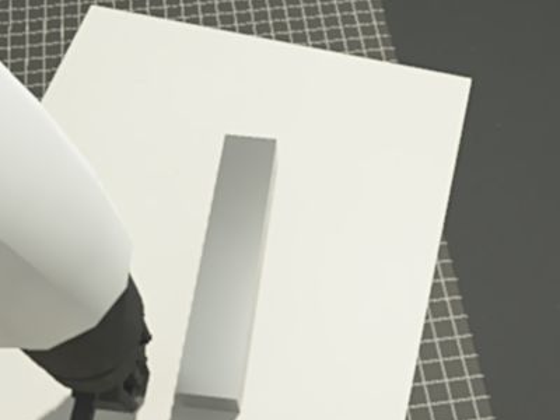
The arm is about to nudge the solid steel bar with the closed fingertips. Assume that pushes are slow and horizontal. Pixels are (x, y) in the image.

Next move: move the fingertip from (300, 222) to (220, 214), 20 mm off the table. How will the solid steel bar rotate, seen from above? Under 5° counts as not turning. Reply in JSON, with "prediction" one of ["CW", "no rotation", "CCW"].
{"prediction": "CCW"}
